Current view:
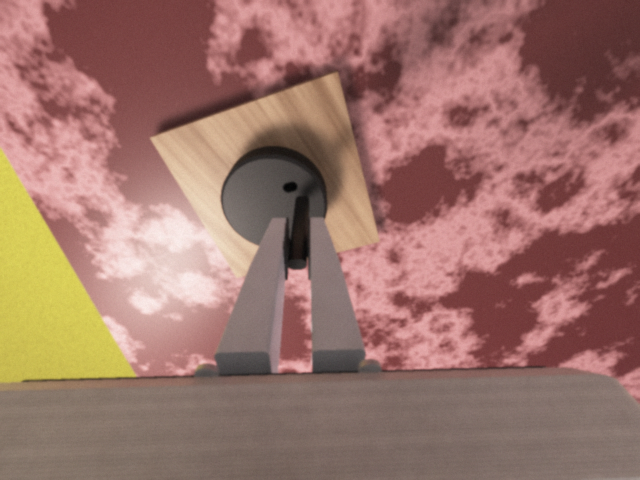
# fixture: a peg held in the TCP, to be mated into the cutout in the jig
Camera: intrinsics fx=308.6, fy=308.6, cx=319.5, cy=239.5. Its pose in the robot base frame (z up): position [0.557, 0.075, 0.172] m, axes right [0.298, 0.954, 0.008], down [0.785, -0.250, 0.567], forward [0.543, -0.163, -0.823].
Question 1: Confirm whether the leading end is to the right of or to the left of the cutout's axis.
right
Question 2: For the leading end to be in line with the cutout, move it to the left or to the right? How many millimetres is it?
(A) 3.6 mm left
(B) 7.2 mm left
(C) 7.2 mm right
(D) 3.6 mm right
B
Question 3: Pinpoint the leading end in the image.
x=302, y=200
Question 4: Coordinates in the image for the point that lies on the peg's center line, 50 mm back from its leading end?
x=297, y=258
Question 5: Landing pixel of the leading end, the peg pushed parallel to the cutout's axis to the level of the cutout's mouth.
x=302, y=197
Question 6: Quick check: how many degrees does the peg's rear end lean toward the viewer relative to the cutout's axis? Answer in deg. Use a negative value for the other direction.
0
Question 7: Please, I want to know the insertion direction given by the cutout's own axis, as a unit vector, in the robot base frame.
[0.00, 0.00, -1.00]
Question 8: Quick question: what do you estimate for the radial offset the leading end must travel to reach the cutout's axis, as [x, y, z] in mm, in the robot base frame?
[-7.5, -4.3, 0.0]
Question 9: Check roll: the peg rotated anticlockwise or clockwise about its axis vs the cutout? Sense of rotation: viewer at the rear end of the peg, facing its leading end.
clockwise
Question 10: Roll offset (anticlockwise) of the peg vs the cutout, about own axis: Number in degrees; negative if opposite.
-18
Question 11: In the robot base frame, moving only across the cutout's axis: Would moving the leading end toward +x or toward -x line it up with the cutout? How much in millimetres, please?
-x, 7.5 mm
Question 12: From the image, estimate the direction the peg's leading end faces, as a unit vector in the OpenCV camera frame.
[-0.01, -0.57, 0.82]
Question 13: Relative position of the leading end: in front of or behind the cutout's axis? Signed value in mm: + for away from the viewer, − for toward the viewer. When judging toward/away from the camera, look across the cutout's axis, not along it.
4.9
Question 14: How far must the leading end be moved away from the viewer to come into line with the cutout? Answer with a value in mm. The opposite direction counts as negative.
-4.9
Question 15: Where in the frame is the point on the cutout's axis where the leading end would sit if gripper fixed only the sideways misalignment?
x=289, y=190
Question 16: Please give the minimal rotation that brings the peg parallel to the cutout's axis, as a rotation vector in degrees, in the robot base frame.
[0, 0, 0]
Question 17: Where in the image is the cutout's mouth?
x=290, y=187
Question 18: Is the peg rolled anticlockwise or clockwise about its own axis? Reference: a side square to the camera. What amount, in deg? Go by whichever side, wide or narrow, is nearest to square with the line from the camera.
anticlockwise, 6 deg
